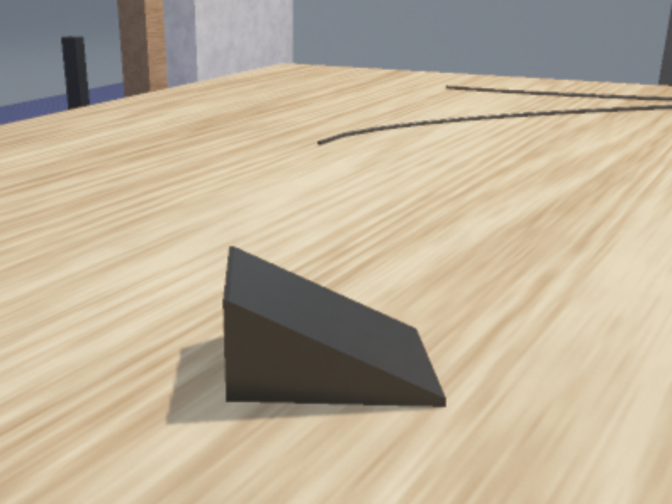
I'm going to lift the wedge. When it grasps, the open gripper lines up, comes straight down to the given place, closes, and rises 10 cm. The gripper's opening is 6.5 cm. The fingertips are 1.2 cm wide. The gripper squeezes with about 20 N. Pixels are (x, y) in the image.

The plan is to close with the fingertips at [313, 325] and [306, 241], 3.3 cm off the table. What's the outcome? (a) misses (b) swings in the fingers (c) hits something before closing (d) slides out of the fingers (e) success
a
